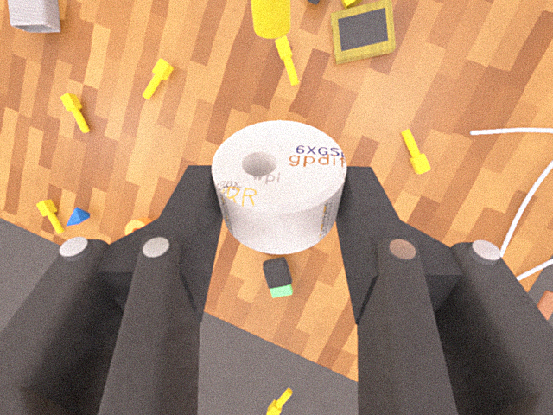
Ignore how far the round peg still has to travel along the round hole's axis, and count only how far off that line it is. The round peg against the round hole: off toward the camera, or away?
away
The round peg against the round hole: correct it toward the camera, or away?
toward the camera
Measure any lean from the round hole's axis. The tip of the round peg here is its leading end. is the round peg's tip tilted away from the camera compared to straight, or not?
yes
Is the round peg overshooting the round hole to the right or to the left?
right
